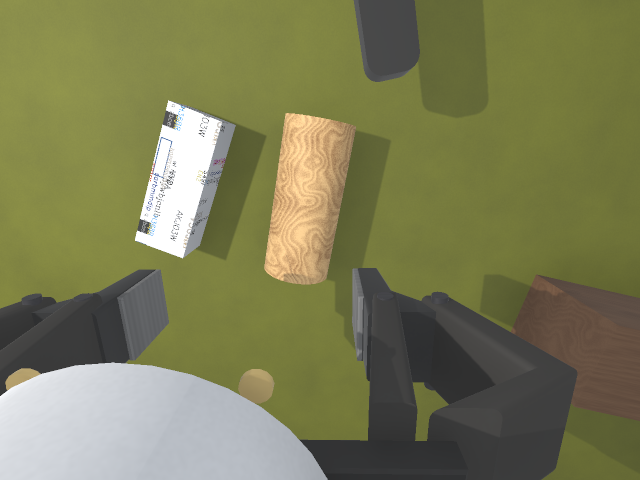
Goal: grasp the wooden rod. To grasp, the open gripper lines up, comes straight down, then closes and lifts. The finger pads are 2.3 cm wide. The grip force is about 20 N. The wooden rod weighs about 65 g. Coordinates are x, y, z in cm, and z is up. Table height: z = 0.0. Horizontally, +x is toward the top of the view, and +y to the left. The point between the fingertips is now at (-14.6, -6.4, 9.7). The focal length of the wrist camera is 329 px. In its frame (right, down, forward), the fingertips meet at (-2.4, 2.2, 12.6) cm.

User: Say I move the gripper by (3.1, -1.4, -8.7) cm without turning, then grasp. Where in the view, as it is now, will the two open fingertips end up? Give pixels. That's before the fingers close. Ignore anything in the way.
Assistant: (248, 188) and (366, 187)

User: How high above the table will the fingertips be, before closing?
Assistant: 1.0 cm

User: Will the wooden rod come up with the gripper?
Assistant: Yes

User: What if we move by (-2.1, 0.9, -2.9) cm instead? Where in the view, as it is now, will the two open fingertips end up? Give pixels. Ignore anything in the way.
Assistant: (181, 310) and (328, 310)

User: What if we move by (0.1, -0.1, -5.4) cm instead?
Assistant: (214, 251) and (347, 250)

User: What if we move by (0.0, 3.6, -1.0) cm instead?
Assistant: (92, 284) and (262, 283)
